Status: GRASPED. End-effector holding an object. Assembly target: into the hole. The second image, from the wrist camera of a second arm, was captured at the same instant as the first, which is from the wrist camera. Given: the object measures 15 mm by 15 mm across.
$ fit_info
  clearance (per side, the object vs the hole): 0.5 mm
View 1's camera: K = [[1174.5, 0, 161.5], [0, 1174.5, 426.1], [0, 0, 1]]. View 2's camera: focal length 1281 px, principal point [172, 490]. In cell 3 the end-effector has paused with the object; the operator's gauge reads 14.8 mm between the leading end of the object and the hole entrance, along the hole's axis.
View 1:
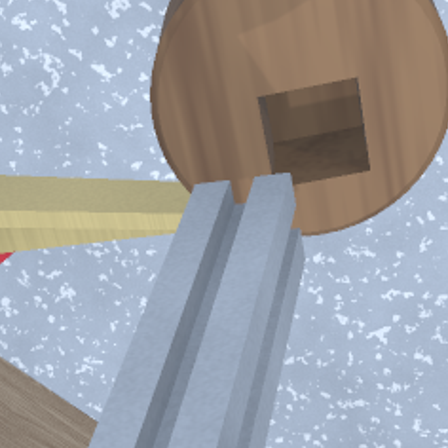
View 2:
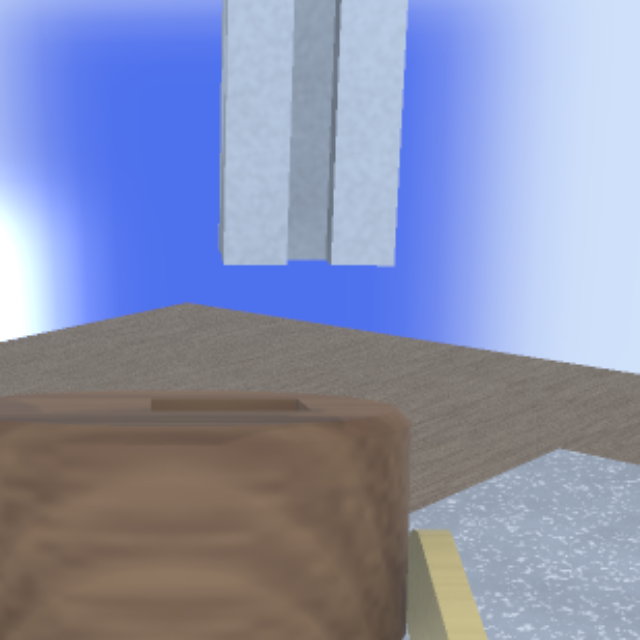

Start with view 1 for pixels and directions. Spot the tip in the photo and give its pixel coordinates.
[250, 222]
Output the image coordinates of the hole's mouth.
[314, 134]
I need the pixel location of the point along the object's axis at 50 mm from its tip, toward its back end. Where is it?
[194, 408]
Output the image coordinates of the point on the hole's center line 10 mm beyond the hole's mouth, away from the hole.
[317, 158]
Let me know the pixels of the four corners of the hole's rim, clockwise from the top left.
[257, 97], [357, 76], [370, 170], [274, 188]
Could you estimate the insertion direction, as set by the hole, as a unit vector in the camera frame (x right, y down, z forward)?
[0.07, -0.58, 0.81]
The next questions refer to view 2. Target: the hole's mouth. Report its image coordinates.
[227, 404]
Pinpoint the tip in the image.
[301, 256]
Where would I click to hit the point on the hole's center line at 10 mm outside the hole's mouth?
[227, 307]
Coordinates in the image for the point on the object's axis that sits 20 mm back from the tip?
[308, 29]
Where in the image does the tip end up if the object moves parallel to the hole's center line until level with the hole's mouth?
[298, 413]
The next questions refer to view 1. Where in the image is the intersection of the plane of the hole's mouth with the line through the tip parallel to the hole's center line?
[251, 183]
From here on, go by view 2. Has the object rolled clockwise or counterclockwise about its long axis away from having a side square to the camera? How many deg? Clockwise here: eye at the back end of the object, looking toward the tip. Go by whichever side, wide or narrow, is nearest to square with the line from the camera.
counterclockwise, 5°
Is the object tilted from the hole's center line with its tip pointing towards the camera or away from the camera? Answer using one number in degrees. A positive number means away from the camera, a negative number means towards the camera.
8
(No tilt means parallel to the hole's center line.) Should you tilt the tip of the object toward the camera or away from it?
toward
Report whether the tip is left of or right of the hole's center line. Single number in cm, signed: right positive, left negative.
0.71
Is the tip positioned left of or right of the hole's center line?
right
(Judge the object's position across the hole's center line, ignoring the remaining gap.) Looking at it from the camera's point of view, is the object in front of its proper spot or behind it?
front
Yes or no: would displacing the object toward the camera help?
No
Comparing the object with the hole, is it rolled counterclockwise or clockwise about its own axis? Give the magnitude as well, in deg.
0°
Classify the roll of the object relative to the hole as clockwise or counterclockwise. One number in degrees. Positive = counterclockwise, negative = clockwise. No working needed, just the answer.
0
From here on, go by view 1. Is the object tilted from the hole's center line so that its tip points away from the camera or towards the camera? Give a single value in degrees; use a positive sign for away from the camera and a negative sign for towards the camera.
-1
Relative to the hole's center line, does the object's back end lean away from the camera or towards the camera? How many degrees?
away, 1°
